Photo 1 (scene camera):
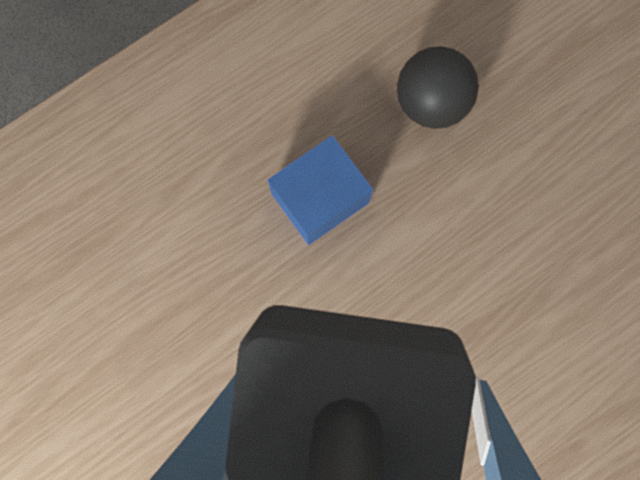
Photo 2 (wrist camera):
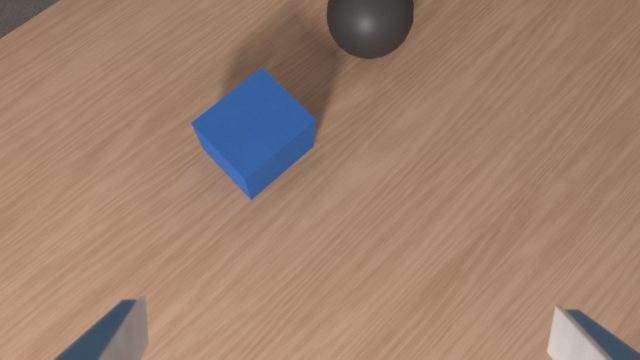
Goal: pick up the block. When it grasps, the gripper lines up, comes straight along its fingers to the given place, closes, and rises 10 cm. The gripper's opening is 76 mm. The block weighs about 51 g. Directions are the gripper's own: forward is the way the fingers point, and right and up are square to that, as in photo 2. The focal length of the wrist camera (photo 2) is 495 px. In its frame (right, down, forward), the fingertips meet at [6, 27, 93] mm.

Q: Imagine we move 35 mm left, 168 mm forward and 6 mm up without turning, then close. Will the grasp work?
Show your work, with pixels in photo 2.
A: Open fingertips: [181, 127] and [330, 132]
Their height above the table: 17 mm
Way in: clear.
The fingers overlap it by 23 mm from their tips.
Width at the pads: 58 mm
Once gripped, the pads press on it head-on.
Weight: about 51 g
Center of mass: [256, 135]
The pads can hold that.
Answer: Yes.

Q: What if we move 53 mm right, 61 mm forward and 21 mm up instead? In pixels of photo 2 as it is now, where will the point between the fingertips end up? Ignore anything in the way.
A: [516, 153]
